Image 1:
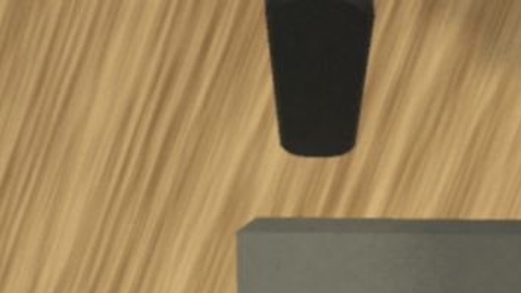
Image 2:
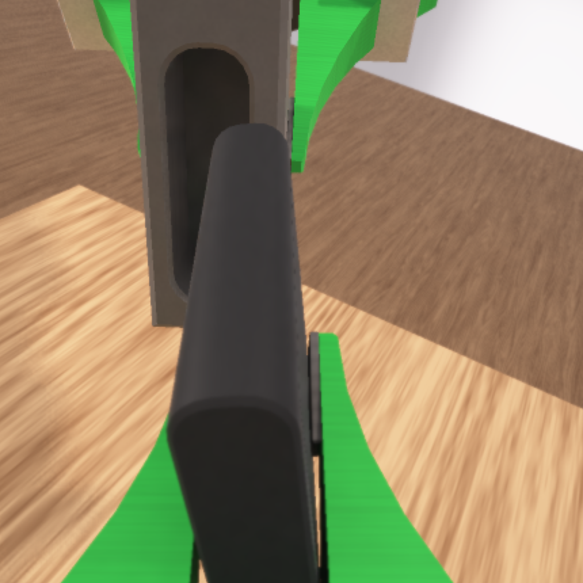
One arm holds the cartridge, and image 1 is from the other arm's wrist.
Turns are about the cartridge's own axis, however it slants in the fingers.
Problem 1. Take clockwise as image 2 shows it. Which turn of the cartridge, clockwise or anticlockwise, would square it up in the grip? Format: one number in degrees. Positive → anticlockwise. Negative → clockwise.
-7
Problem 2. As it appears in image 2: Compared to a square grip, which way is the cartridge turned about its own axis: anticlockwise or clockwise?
Anticlockwise
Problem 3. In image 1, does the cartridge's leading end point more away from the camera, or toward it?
Toward
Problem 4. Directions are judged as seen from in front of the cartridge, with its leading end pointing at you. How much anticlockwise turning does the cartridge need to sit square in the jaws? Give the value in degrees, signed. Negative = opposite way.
7
